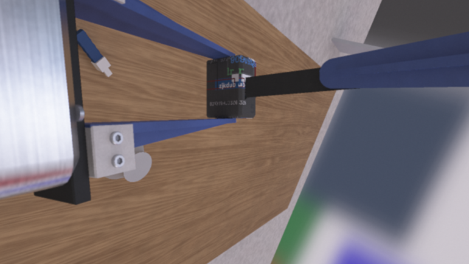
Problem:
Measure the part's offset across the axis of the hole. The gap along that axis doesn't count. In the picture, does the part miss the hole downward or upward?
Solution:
It misses upward in the picture.
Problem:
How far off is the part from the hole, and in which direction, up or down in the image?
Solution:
1.5 mm up
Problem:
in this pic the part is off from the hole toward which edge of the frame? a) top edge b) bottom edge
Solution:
a
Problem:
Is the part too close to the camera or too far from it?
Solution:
Too close
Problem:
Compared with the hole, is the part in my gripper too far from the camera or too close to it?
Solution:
It's too close to the camera.
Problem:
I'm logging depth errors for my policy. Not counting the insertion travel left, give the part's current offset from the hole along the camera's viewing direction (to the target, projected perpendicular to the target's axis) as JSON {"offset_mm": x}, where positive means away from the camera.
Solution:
{"offset_mm": -13.9}
